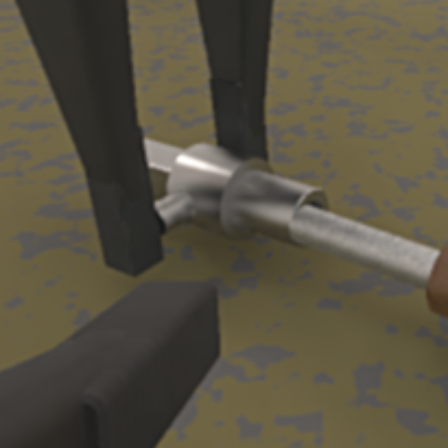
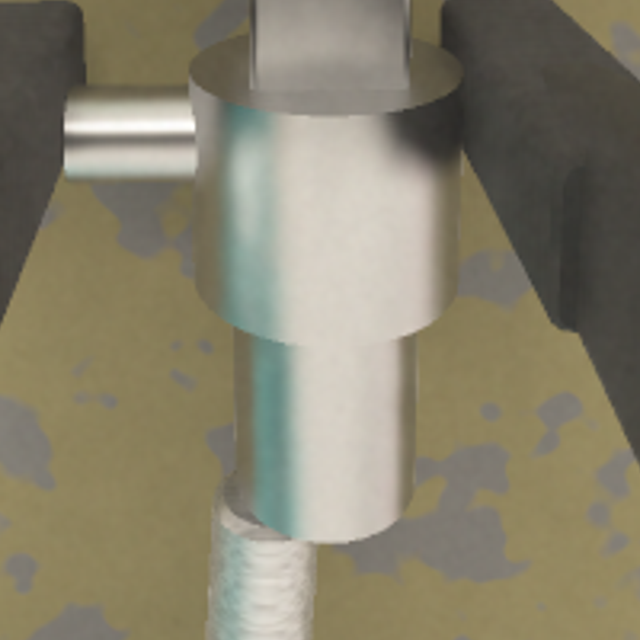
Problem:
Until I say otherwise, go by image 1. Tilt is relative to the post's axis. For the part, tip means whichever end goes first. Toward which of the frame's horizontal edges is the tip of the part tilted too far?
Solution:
Toward the top edge
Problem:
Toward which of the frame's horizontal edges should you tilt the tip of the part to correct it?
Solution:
Toward the bottom edge
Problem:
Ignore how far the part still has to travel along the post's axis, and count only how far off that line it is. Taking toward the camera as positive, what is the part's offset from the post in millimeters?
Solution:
-5 mm
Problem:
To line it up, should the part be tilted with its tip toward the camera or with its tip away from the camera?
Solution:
Tilt it 3° with its tip toward the camera.
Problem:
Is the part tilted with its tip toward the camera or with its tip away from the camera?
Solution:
It's tilted 3° with its tip away from the camera.
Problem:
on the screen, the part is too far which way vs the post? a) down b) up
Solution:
b
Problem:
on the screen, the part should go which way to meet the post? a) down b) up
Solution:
a
